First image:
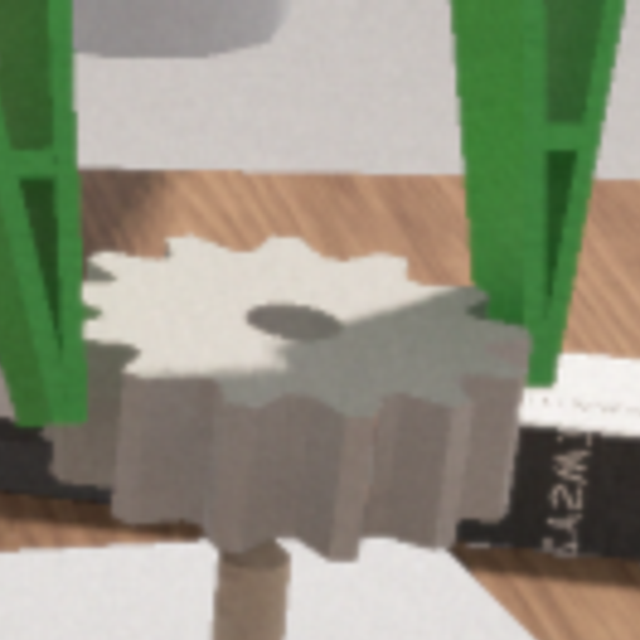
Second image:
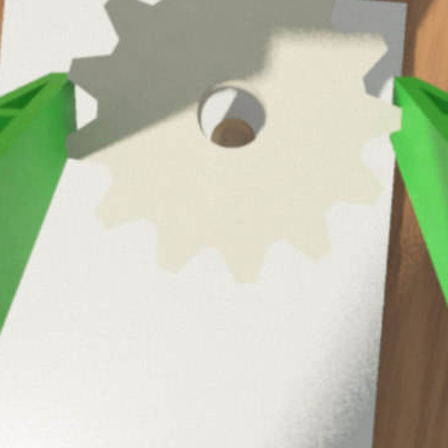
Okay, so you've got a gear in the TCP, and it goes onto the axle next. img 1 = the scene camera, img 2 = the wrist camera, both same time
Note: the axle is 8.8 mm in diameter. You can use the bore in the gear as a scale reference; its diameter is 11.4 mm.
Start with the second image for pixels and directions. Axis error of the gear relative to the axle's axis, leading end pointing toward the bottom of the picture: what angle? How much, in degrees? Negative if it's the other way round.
3
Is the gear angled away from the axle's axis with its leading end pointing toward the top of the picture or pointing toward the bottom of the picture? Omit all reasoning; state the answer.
down
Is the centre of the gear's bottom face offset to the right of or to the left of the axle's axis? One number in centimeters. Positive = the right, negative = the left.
0.00
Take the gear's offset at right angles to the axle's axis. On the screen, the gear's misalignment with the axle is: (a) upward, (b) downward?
(a) upward
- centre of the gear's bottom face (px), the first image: (277, 463)
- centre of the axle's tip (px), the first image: (255, 542)
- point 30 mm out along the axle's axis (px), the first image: (277, 285)
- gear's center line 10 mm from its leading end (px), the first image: (287, 379)
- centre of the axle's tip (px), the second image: (232, 140)
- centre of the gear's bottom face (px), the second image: (232, 119)
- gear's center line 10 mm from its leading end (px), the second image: (232, 115)
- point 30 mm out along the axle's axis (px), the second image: (232, 143)
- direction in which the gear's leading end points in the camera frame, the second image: [0.00, 0.06, 1.00]
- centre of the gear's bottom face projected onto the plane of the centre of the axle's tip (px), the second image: (232, 119)
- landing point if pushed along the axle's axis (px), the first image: (269, 554)
